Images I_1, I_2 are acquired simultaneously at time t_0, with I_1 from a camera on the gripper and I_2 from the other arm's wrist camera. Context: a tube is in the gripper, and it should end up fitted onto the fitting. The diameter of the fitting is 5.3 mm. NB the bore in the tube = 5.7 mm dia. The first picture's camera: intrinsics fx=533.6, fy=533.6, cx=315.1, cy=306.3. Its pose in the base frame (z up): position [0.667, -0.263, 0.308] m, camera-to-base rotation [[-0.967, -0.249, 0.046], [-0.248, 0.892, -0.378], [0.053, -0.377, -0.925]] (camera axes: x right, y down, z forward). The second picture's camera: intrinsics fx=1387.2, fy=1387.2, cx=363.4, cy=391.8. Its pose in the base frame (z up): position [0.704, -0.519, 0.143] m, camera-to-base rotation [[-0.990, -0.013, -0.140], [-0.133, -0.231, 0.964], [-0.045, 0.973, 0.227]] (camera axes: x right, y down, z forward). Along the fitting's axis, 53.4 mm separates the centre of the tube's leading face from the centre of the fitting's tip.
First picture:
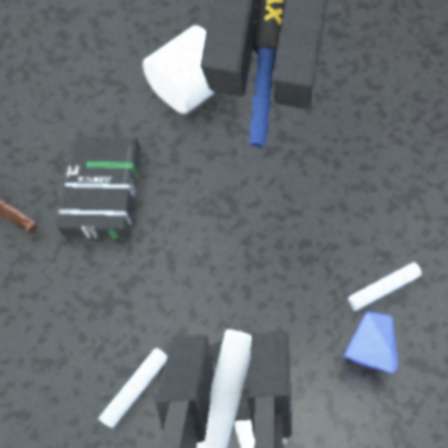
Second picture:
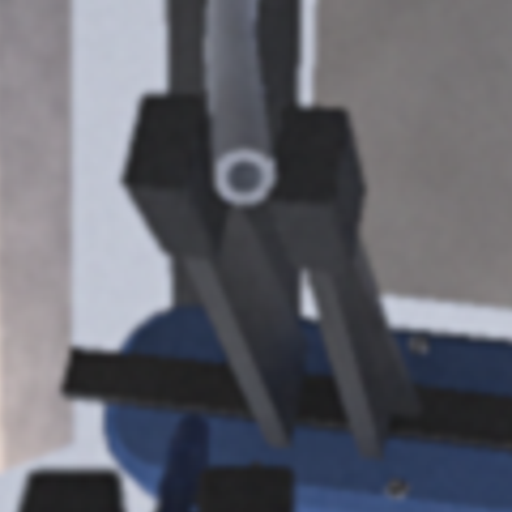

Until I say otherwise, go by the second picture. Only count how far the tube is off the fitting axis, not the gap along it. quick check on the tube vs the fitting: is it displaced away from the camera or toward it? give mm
toward the camera, 6.4 mm
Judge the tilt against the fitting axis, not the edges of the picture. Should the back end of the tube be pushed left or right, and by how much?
Right, 8.9°
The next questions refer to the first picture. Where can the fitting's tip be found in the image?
(257, 145)
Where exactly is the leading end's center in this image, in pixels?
(241, 334)
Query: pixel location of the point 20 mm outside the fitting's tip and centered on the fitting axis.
(249, 216)
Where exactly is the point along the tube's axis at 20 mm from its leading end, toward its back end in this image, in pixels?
(223, 400)
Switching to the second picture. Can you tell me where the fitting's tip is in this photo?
(193, 428)
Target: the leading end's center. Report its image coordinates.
(244, 177)
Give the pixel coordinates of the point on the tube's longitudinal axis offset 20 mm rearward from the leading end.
(238, 120)
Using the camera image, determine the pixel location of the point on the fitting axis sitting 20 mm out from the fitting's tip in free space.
(214, 336)
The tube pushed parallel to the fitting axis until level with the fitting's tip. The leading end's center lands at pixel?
(195, 384)
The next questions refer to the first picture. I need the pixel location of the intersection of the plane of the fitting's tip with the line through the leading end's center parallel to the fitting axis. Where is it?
(261, 151)
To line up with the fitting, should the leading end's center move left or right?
left
